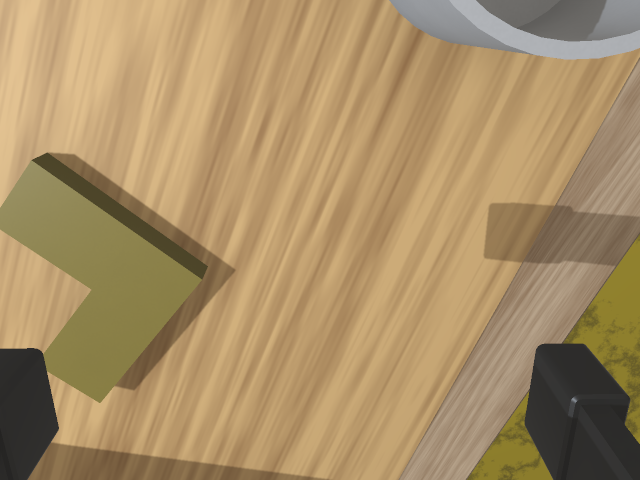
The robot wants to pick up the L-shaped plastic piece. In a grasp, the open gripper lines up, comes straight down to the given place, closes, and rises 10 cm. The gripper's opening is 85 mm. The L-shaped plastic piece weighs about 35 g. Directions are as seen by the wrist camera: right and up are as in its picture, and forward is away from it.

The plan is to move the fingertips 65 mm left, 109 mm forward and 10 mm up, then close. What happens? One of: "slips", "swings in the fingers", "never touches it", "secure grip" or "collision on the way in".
secure grip

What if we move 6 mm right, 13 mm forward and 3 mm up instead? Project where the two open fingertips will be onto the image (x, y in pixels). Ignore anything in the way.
[112, 355] and [533, 351]

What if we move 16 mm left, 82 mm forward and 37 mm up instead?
[124, 208] and [386, 206]
